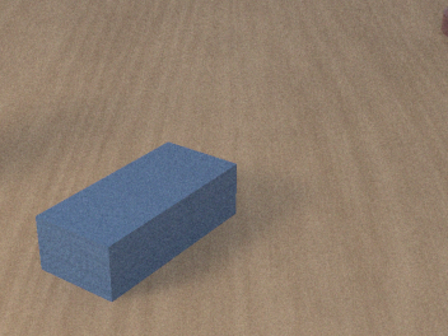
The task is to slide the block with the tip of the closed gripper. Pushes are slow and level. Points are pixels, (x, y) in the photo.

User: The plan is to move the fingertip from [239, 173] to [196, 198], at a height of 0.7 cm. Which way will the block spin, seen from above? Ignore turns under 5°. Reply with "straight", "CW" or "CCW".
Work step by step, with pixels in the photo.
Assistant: In the photo, it goes mostly left.
The center of mass is at [142, 214]. Projected to the push's height, it's at [143, 229].
The push's line passes through the center of mass.
Pushing left, through the center of mass, slides it with almost no turn.
Answer: straight
